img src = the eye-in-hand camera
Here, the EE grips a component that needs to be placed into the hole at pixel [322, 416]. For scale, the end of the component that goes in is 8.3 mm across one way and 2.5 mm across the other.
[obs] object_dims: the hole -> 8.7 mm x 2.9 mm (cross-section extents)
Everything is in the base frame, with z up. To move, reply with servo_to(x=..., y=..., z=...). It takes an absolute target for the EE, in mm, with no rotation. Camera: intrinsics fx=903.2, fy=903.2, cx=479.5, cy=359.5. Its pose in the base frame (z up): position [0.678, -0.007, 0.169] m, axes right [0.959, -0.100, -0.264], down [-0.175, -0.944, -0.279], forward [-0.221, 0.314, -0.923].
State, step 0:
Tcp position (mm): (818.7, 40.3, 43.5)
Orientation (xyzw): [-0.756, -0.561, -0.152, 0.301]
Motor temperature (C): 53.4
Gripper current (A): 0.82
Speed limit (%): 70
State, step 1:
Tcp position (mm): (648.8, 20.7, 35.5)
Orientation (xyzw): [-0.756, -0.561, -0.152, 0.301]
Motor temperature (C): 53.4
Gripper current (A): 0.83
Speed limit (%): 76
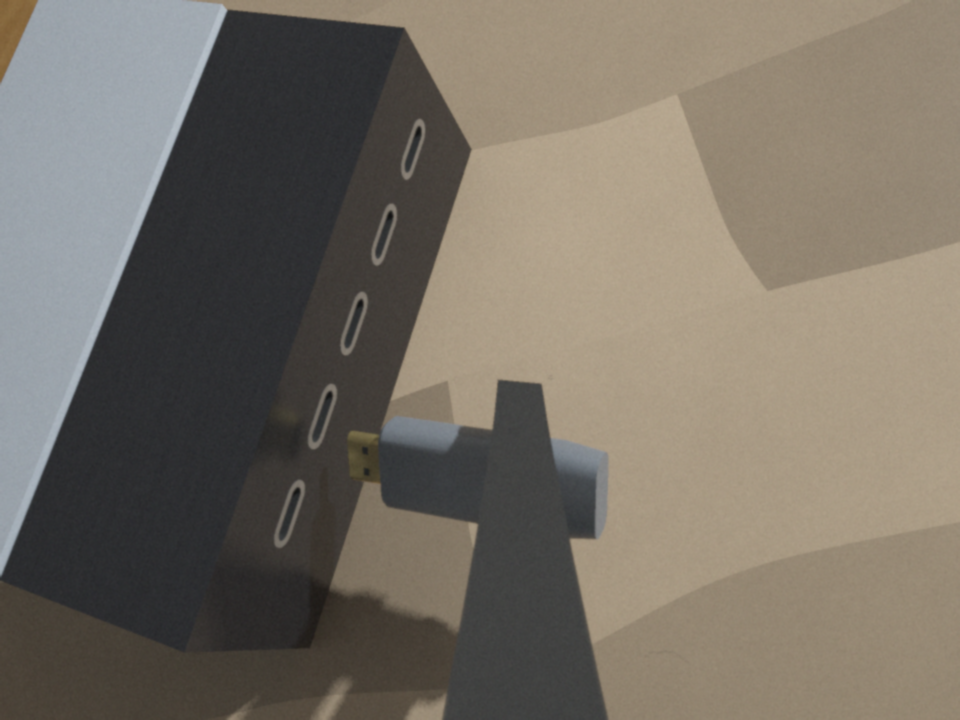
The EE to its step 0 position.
servo_to(x=818.7, y=40.3, z=43.5)
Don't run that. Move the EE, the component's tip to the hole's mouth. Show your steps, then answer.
Now at (648.8, 20.7, 35.5)
Move by (-2.8, 6.0, 4.1)
x: 648.8 - 2.8 = 646.0
y: 20.7 + 6.0 = 26.7
z: 35.5 + 4.1 = 39.6
Final answer: servo_to(x=646.0, y=26.7, z=39.6)
